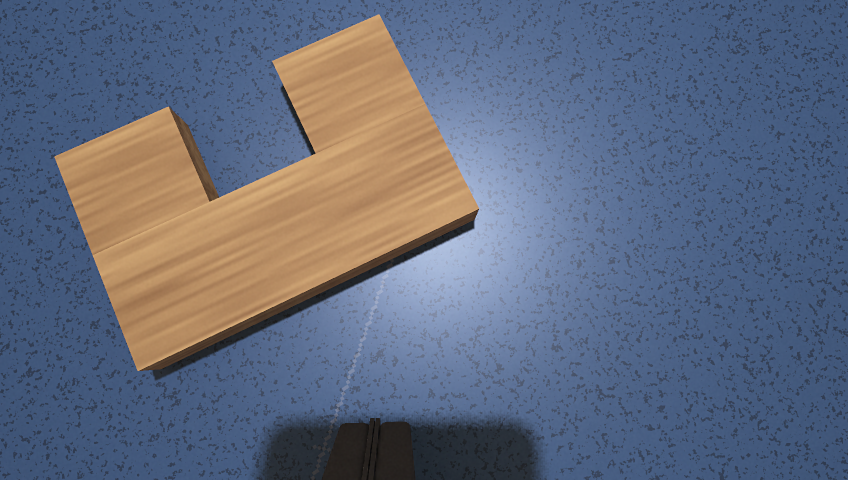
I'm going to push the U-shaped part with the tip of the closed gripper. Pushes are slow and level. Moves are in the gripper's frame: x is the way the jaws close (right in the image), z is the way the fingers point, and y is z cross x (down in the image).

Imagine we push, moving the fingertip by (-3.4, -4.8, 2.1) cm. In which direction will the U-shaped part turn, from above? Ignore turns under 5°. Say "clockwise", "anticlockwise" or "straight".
clockwise

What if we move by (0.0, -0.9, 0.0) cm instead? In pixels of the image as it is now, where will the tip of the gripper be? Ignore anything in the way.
(374, 408)
